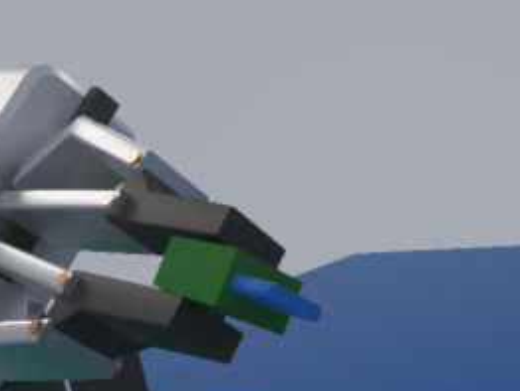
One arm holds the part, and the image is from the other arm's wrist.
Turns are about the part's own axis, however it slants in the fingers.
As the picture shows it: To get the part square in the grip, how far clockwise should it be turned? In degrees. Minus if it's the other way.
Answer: 9
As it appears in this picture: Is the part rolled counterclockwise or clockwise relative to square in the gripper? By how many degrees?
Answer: Counterclockwise, 9°
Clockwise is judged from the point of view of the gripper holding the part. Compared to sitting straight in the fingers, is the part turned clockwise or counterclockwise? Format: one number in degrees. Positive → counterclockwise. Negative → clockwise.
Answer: -9
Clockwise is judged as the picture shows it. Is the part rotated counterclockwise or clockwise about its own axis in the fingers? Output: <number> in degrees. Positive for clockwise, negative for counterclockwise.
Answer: -9
